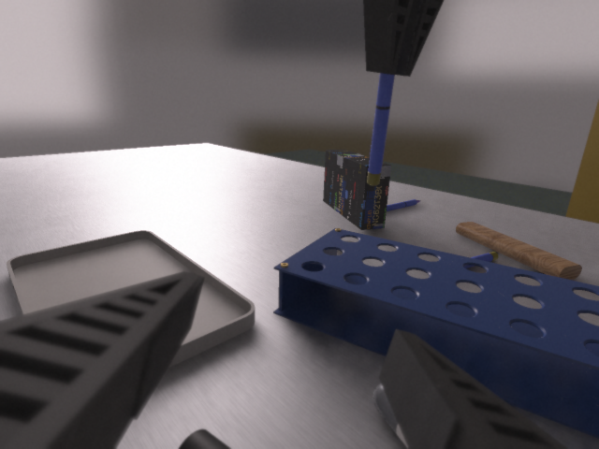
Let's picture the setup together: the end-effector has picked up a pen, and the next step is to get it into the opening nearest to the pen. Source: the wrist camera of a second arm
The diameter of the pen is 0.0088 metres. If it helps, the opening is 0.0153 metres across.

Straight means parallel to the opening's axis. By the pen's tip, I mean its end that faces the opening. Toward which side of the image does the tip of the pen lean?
Left
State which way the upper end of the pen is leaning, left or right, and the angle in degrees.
Right, 1.9 degrees
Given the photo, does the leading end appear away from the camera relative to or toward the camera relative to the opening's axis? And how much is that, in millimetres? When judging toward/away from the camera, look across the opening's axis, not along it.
away, 3.8 mm
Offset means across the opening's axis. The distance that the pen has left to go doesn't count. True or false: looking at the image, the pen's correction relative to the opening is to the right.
True
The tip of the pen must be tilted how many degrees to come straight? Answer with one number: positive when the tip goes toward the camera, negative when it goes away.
+14.7°
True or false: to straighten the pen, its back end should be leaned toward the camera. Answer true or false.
false
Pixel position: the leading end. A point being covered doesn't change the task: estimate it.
[373, 183]
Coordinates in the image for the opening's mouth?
[373, 261]
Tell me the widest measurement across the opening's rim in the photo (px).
21 px
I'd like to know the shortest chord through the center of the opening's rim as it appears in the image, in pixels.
8 px
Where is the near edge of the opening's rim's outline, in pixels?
[372, 265]
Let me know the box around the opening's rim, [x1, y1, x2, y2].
[362, 257, 383, 265]
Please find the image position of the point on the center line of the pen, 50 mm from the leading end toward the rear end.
[382, 112]
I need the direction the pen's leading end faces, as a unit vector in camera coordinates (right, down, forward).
[0.00, 0.83, 0.55]
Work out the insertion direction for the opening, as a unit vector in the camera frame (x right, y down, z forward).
[-0.03, 0.95, 0.32]
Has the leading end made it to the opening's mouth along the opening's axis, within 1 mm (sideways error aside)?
no
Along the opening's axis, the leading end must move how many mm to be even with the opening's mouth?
57.8 mm
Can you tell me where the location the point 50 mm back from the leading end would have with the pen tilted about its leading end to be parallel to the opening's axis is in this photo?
[380, 109]
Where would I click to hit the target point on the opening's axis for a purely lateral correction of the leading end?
[381, 185]
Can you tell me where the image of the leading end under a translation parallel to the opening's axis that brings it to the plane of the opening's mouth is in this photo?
[365, 258]
